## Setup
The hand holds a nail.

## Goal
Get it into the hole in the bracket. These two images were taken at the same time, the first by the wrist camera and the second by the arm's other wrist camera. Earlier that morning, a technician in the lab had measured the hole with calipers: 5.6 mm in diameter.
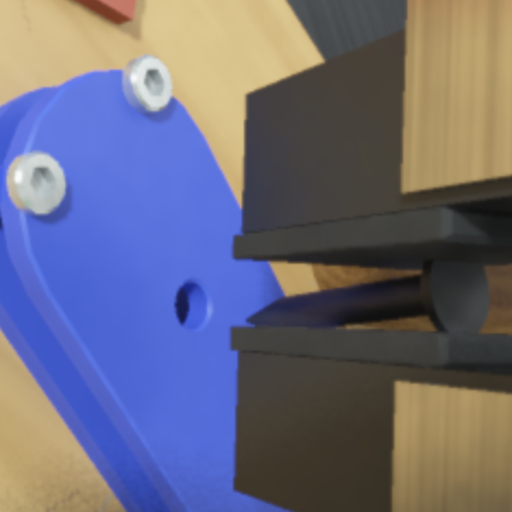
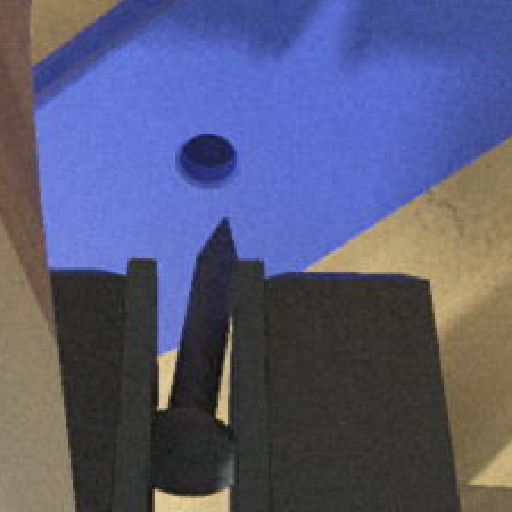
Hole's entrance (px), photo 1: [194, 305]
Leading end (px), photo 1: [247, 320]
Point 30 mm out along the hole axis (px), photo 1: [424, 296]
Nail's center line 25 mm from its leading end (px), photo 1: [438, 292]
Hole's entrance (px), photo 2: [208, 160]
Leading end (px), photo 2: [225, 219]
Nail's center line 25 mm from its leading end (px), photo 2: [187, 434]
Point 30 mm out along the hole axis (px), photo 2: [191, 360]
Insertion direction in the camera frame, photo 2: [0.02, -0.38, 0.92]
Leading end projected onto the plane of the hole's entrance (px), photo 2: [228, 169]
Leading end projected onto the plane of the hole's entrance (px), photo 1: [188, 321]
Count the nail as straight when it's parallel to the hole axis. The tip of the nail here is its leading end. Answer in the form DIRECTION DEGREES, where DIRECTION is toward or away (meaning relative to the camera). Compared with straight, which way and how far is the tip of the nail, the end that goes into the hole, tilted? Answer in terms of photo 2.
toward 7
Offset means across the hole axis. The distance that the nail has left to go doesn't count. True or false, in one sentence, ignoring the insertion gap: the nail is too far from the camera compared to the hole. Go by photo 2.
True, it is too far from the camera.
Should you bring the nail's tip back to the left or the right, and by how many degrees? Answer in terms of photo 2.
The left, 4°
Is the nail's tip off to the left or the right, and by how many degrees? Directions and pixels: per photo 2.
The right, 4°
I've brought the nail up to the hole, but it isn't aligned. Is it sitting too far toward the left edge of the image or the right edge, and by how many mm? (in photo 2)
The right edge, 2 mm
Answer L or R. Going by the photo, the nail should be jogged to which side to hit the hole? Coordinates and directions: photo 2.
L
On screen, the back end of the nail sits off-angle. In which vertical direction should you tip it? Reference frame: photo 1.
Down
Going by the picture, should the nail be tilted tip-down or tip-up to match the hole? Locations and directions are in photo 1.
tip-up
